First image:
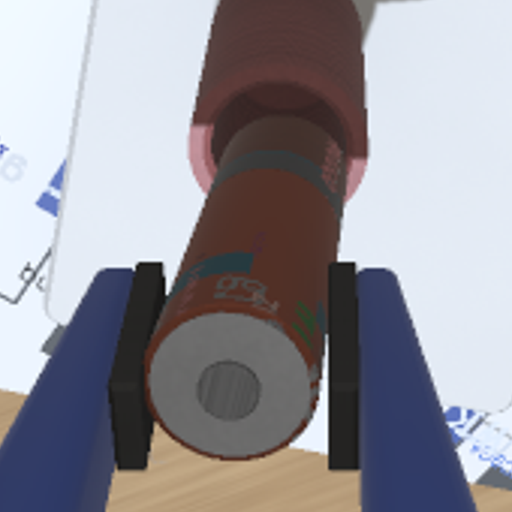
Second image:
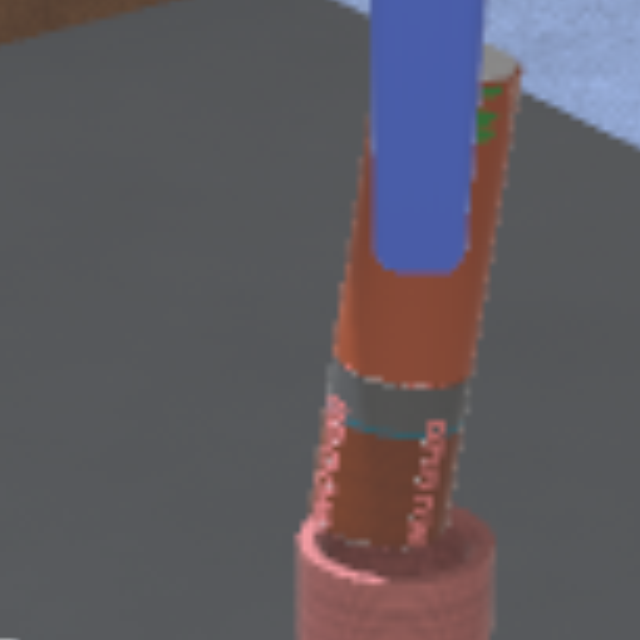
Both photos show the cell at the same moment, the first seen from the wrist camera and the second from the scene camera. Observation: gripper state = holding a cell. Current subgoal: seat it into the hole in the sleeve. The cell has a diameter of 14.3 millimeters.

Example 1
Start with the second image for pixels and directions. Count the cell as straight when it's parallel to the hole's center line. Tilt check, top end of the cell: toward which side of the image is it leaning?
Right
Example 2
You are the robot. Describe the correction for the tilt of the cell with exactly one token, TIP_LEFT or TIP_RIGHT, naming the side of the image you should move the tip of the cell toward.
TIP_RIGHT
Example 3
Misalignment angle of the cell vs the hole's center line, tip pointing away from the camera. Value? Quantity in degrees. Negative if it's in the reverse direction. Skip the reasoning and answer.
-3
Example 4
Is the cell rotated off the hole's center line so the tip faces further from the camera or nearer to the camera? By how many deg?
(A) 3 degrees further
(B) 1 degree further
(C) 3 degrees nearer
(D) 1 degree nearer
C
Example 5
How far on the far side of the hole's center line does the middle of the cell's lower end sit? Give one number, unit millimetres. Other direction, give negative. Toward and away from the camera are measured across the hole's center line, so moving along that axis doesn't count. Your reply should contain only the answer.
-1
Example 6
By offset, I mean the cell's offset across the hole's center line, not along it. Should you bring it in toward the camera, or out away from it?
Out away from it
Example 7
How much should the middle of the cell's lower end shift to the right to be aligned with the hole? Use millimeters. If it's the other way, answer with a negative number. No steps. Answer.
2
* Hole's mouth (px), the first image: (278, 150)
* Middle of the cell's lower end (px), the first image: (283, 175)
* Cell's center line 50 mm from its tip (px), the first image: (229, 386)
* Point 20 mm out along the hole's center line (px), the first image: (271, 235)
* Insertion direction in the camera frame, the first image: [0.00, -0.54, 0.84]
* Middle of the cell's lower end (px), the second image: (377, 521)
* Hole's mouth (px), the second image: (396, 539)
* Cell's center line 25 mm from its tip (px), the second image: (413, 294)
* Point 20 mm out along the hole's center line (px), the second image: (402, 362)
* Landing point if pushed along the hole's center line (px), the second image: (377, 541)
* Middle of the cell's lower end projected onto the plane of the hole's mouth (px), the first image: (284, 166)
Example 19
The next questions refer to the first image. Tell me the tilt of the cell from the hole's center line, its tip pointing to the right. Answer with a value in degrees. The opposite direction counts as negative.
4
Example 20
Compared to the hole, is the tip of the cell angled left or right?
Right.
